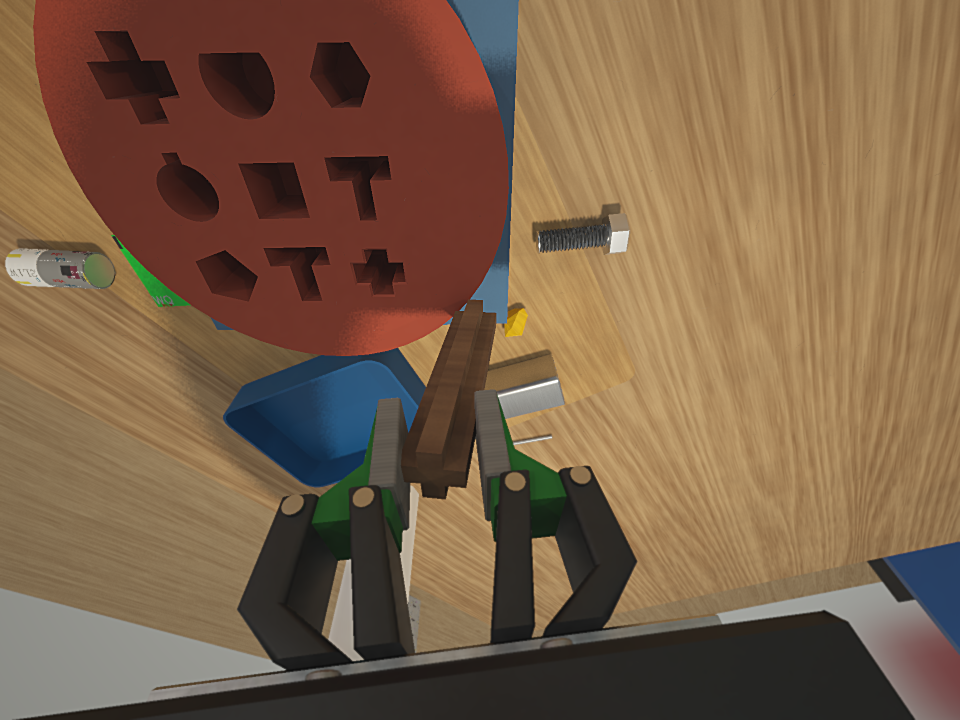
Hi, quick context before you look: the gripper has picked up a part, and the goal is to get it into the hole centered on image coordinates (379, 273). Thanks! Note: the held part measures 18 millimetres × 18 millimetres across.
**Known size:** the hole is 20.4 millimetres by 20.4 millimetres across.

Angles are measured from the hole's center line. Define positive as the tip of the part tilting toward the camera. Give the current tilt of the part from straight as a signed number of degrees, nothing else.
-3.2
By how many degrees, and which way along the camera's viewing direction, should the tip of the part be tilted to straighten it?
3.2° toward the camera
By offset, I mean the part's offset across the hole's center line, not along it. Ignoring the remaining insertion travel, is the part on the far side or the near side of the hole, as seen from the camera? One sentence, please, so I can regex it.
It is on the far side.
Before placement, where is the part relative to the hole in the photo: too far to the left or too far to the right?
It's too far to the right.
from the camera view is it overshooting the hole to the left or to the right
to the right
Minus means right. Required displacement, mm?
43.0 mm
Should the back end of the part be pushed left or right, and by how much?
Right, 9.3°
